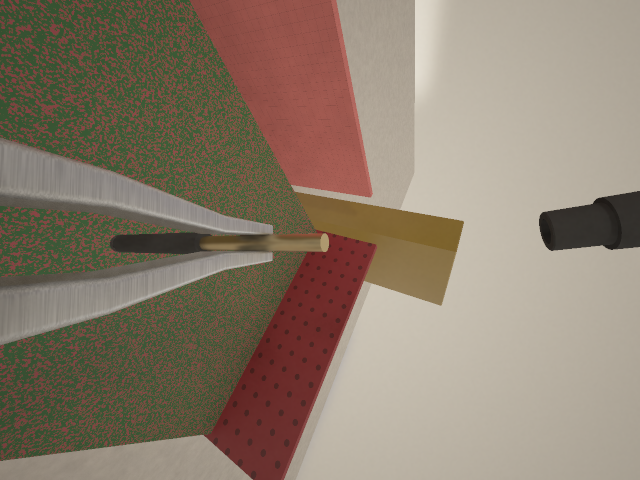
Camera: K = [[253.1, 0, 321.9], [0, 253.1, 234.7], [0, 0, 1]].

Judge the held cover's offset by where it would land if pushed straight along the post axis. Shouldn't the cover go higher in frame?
No
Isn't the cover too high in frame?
Yes
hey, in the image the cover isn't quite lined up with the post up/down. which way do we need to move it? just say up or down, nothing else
down
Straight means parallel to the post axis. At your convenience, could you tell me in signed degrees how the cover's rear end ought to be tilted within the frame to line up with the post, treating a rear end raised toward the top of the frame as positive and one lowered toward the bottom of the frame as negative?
-8°
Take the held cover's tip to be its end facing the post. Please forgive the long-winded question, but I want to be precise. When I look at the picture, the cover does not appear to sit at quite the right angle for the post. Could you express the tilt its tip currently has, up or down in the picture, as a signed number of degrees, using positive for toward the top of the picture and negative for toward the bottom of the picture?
-8°
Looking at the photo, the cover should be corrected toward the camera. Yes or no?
Yes
